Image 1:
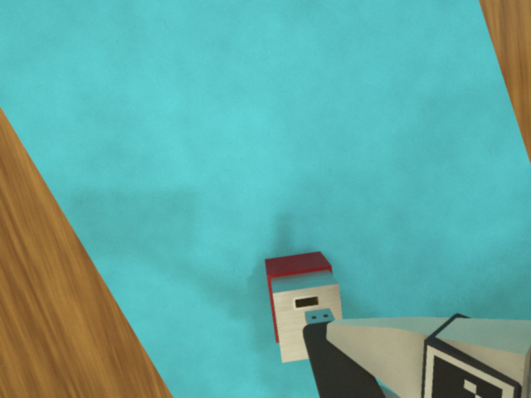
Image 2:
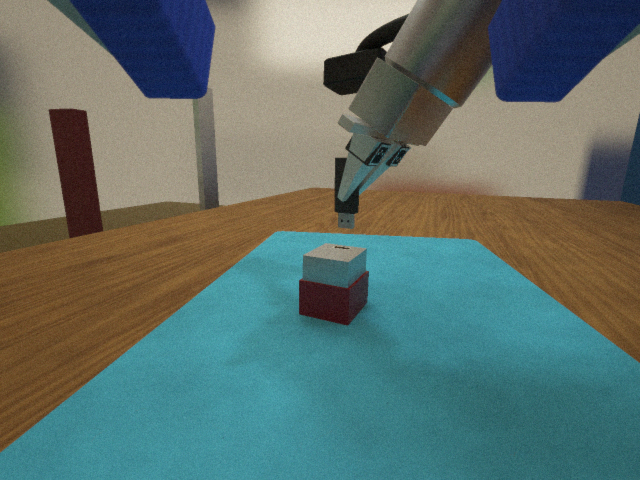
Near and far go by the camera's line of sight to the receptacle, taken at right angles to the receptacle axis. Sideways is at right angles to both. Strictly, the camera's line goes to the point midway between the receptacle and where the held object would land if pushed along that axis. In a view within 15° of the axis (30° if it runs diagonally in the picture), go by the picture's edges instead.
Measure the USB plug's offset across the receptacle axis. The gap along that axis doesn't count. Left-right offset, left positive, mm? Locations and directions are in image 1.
-2.6 mm
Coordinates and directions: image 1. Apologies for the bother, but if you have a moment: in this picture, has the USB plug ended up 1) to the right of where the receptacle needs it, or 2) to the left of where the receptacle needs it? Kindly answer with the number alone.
1
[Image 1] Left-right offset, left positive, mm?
-2.6 mm
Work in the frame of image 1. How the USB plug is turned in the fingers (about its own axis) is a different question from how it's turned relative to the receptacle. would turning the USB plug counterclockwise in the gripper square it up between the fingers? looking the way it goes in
no
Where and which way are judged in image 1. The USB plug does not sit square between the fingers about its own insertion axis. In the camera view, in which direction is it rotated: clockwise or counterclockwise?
Counterclockwise
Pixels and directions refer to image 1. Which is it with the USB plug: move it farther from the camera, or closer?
Move it farther from the camera, 2.0 mm.
